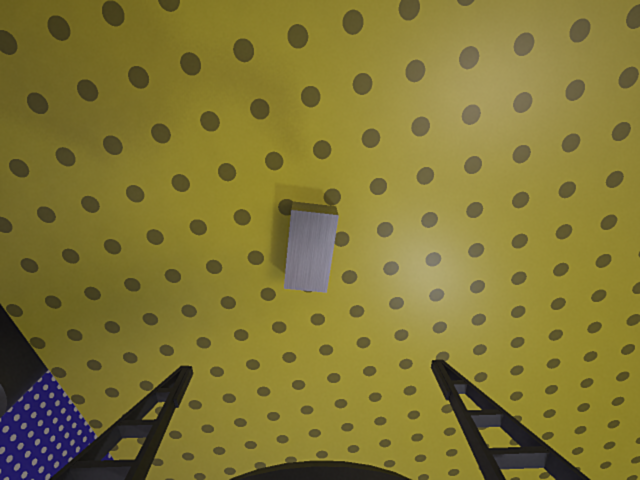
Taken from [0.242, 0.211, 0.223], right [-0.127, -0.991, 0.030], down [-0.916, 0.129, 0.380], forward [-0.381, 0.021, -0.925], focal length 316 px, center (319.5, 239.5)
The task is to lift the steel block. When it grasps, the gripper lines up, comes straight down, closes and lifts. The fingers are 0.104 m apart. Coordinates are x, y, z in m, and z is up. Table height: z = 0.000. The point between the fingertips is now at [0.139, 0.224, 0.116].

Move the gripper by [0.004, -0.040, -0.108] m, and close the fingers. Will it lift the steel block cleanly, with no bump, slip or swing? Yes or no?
No

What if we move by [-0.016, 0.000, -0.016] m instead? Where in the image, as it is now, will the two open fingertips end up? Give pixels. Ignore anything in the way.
[212, 368] and [419, 363]

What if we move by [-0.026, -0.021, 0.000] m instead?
[253, 407] and [475, 401]
